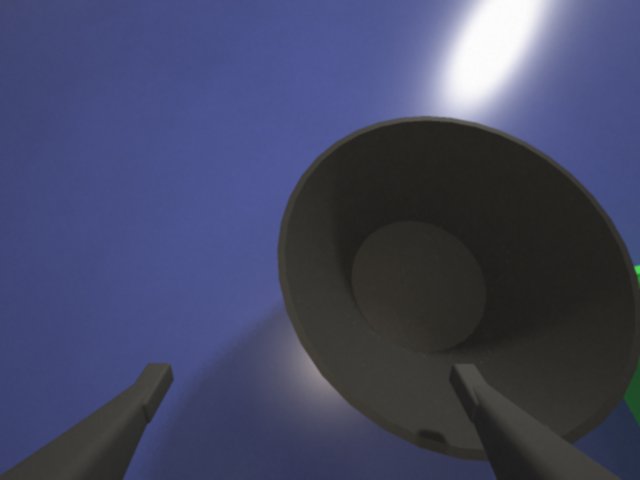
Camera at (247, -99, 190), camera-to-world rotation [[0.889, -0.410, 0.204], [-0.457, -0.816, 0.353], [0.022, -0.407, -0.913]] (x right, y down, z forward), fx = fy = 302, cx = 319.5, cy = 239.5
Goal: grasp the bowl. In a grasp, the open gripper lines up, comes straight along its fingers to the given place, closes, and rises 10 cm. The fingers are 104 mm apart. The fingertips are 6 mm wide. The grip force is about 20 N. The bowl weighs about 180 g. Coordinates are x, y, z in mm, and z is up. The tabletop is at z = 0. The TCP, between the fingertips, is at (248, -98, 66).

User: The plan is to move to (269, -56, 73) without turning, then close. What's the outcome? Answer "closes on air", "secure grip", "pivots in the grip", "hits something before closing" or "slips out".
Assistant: closes on air

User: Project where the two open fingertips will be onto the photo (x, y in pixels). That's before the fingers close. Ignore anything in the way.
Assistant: (187, 246) and (435, 248)

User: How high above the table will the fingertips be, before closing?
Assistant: 73 mm

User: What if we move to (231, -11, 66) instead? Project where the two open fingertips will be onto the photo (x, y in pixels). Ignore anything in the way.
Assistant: (83, 205) and (307, 208)

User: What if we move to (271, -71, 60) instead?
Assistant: (213, 285) and (448, 287)

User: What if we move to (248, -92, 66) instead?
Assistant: (168, 356) and (440, 356)

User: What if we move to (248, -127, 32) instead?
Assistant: (224, 435) and (456, 434)
